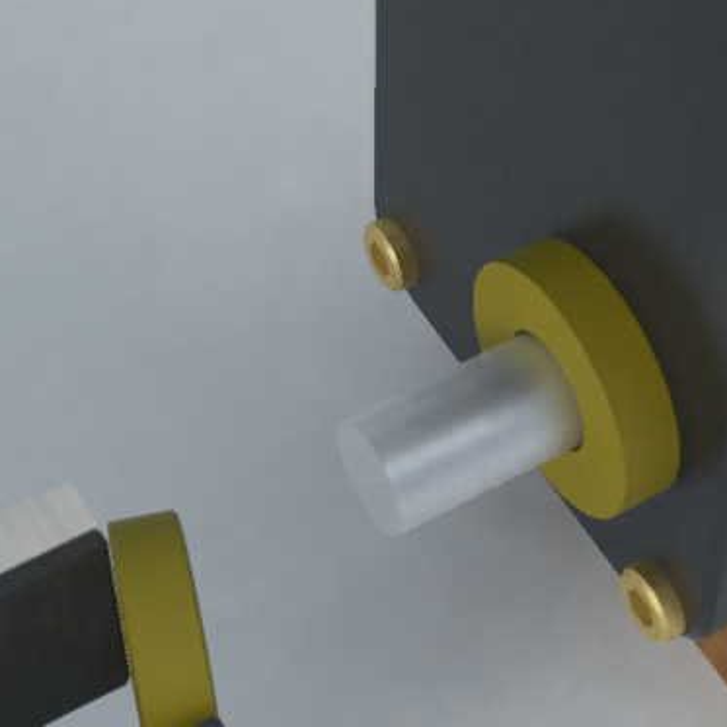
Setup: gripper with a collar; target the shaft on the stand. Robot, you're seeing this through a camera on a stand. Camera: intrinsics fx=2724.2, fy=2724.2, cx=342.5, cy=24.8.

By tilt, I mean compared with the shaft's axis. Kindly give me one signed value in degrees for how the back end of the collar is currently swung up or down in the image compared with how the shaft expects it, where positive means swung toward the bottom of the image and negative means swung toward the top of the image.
-15°
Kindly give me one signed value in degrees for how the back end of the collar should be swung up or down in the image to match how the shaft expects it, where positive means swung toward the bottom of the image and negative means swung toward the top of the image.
+15°
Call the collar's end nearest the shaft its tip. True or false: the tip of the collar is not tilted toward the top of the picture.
True
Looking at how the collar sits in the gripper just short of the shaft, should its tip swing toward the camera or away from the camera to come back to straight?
Its tip should swing 9° away from the camera.
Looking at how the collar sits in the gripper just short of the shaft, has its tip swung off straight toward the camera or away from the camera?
Its tip has swung 9° toward the camera.
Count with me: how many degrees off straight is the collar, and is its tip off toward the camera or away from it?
9 degrees, toward the camera.
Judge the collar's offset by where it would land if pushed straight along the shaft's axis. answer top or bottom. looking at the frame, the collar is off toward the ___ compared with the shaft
bottom
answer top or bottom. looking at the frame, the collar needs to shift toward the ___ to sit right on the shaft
top
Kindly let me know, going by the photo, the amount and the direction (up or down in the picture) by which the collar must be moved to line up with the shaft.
Up, 6.2 mm
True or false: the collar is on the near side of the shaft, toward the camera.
False
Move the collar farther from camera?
No
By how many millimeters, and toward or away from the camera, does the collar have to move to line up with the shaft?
3.1 mm toward the camera.
